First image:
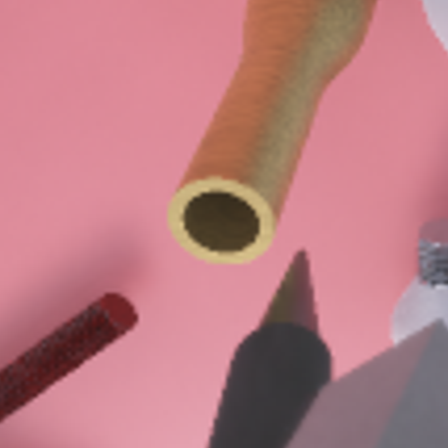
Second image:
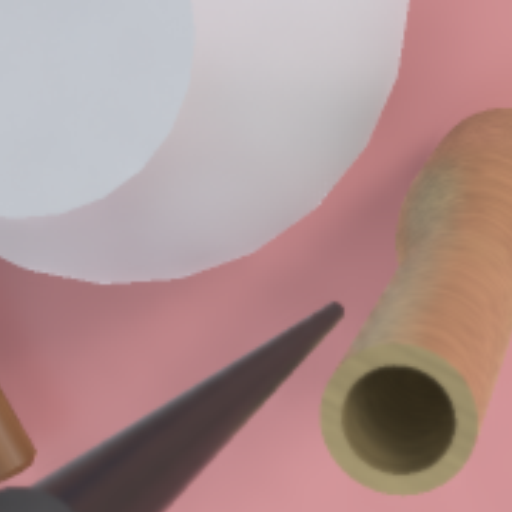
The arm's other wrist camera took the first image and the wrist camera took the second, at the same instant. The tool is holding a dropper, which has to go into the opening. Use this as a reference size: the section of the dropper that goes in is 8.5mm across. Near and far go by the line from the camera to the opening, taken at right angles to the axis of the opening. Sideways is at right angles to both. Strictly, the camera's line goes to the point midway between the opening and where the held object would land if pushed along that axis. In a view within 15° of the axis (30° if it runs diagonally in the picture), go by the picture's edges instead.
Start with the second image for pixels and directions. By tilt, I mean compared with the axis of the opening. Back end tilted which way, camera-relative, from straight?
Away from the camera.

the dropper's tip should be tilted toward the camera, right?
no

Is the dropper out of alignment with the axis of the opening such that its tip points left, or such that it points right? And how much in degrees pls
Right, 11°

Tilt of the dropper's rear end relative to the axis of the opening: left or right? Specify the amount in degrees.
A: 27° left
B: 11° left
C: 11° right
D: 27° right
B

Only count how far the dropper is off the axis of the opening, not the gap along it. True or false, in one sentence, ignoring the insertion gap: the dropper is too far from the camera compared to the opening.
False, it is not too far from the camera.

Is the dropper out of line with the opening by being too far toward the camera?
Yes

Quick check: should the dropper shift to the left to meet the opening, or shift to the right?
It should shift to the right.

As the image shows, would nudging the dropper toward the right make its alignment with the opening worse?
No
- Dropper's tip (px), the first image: (301, 255)
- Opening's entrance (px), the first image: (221, 222)
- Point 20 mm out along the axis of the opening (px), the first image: (186, 306)
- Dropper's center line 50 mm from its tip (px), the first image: (279, 388)
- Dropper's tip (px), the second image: (335, 310)
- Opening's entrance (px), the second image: (398, 420)
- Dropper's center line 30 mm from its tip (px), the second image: (151, 463)
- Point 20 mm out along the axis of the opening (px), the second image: (361, 500)
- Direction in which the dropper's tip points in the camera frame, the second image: [0.43, -0.41, 0.80]
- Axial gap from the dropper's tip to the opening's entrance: 1.4 mm
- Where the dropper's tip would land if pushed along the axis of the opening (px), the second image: (338, 306)
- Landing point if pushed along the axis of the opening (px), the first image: (303, 249)
